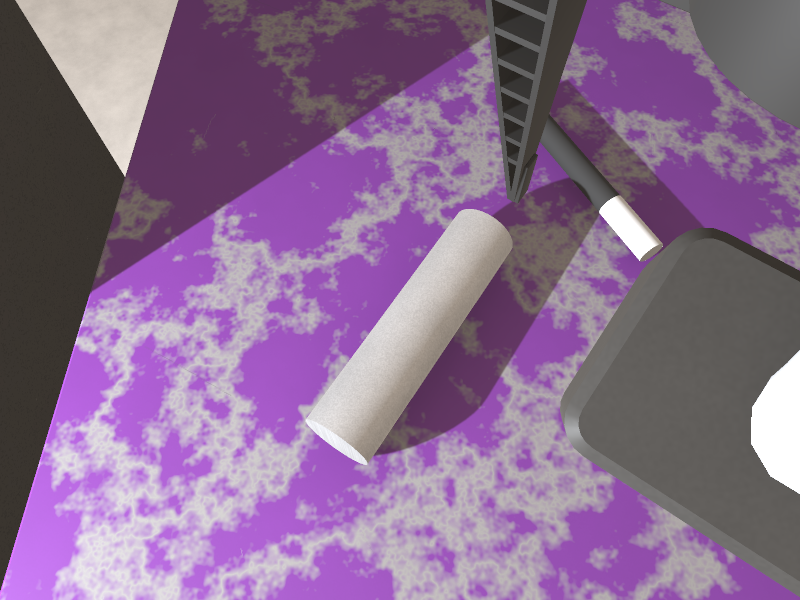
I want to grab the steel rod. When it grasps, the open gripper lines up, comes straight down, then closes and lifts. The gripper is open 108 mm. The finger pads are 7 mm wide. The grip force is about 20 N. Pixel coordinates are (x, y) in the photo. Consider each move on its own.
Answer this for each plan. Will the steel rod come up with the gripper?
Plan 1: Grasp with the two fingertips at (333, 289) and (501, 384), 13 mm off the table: Yes.
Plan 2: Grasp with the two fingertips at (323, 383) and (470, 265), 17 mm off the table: No.
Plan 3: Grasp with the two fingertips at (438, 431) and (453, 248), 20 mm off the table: No.
